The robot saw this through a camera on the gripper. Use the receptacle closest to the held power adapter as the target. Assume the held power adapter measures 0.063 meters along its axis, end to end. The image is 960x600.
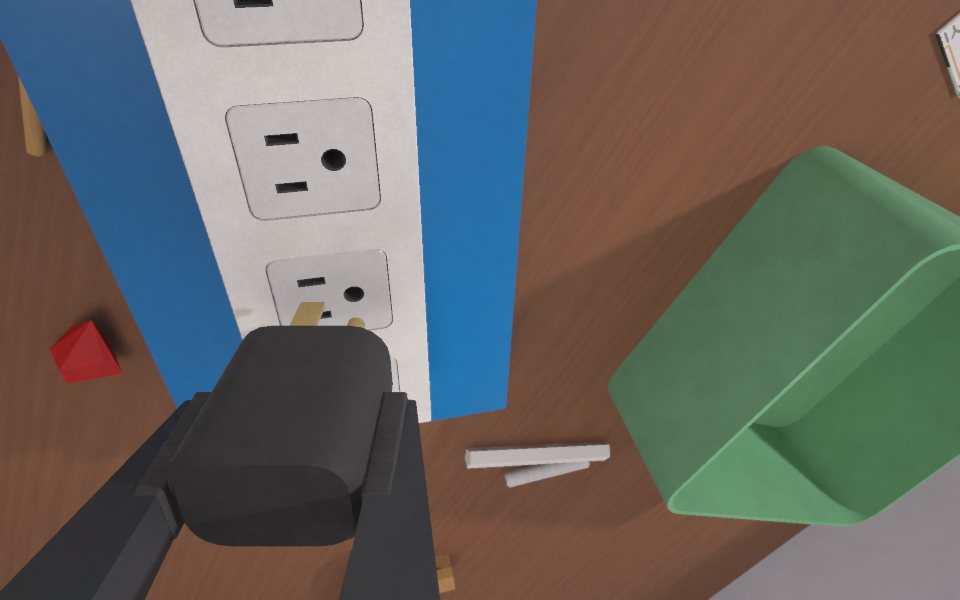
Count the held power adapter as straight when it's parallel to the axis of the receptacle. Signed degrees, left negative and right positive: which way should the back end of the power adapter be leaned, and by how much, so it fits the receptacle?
+13.8°

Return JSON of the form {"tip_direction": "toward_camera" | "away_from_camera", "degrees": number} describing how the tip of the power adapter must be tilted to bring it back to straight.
{"tip_direction": "toward_camera", "degrees": 9.5}
